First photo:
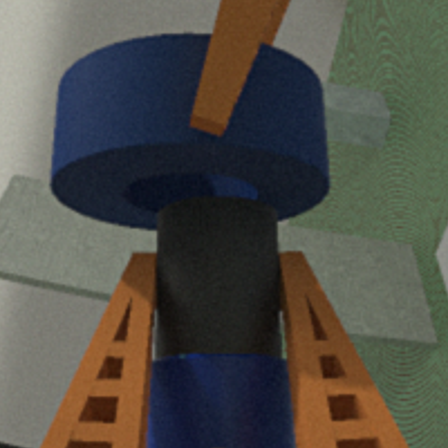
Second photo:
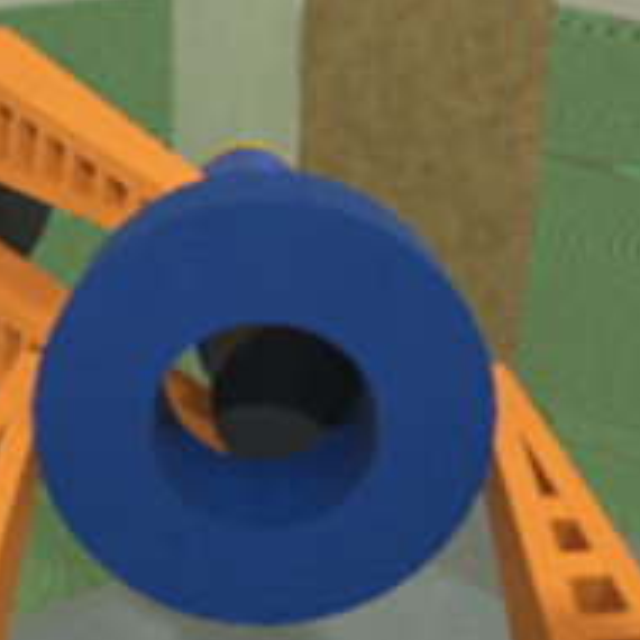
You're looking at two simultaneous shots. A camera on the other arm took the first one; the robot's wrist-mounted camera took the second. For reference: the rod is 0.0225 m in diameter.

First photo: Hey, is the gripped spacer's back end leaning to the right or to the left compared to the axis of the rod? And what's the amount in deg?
0 deg
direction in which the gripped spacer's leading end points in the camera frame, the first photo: [0.00, 0.90, -0.45]
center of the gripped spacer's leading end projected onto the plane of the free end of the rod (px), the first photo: (190, 207)
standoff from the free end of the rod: 2.2 mm
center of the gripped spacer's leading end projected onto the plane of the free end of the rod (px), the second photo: (261, 363)
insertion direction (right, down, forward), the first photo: [0.00, 0.87, -0.49]
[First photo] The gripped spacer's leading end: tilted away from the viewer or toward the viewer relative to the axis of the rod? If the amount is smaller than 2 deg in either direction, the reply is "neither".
away
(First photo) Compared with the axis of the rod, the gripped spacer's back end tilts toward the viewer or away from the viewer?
toward
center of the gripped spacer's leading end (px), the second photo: (262, 369)
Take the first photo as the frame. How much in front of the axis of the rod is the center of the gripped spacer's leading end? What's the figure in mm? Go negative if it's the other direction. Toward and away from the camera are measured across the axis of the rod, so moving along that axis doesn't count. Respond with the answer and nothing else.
5.3
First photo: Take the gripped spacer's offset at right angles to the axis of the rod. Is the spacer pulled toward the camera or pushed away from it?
pulled
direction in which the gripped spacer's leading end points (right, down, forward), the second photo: [0.01, -0.11, 0.99]
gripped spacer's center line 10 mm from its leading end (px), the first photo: (190, 145)
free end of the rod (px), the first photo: (217, 217)
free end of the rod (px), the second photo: (298, 403)
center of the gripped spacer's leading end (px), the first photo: (190, 196)
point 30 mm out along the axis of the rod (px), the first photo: (216, 79)
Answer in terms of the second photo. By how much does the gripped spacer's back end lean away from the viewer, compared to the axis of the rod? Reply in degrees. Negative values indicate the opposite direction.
-1
